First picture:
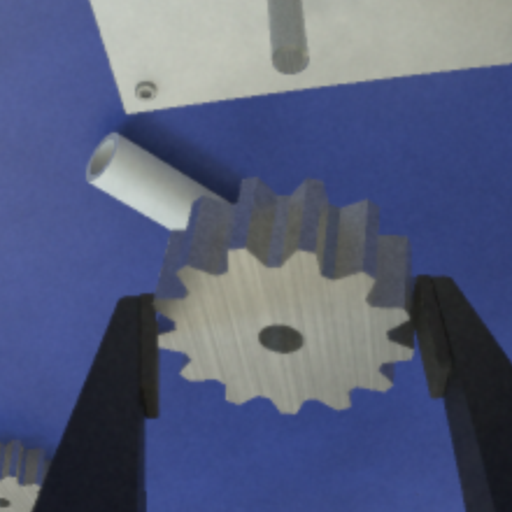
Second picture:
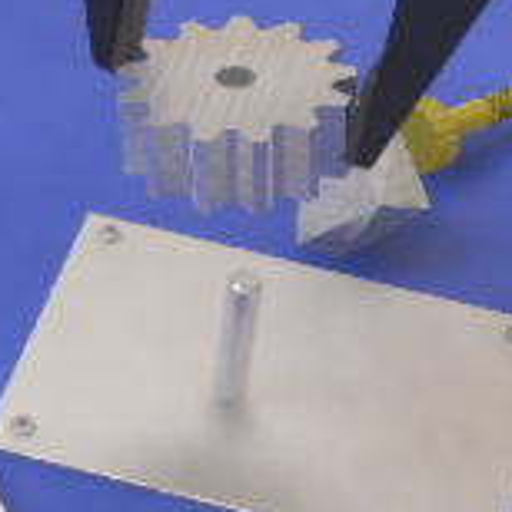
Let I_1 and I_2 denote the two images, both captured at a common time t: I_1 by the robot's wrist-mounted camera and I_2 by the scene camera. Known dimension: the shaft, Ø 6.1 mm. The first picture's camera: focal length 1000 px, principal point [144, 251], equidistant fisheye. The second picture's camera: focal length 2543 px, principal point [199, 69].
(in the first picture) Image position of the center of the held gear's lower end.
[291, 268]
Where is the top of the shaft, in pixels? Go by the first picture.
[290, 62]
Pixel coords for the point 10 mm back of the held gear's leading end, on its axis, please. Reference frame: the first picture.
[283, 322]
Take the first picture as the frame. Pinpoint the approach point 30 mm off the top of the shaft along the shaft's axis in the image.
[302, 192]
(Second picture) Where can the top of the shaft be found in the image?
[246, 278]
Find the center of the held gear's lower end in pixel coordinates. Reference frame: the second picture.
[237, 148]
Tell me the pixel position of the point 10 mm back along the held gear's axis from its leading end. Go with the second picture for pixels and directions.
[236, 93]
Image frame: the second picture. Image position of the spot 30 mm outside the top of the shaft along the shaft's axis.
[270, 132]
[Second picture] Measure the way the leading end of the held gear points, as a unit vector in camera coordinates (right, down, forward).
[0.02, 0.85, 0.52]
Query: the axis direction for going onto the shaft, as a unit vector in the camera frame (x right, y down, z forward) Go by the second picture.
[-0.11, 0.81, 0.57]
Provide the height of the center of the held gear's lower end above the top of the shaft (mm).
33.7
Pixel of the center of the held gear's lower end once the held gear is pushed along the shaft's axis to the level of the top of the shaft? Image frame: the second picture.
[211, 315]
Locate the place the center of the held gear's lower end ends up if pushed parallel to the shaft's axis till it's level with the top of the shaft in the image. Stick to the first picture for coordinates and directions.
[280, 117]
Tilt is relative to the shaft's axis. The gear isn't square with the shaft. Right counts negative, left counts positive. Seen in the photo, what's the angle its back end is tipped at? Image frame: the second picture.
8°
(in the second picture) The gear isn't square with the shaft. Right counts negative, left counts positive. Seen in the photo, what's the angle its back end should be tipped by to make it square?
-8°
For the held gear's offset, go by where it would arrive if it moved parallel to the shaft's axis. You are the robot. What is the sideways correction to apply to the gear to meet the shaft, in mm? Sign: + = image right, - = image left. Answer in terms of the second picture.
+4.6 mm
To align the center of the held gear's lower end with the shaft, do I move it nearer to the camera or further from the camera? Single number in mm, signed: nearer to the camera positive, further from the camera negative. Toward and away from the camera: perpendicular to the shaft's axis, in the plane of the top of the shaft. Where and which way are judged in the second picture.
-10.6
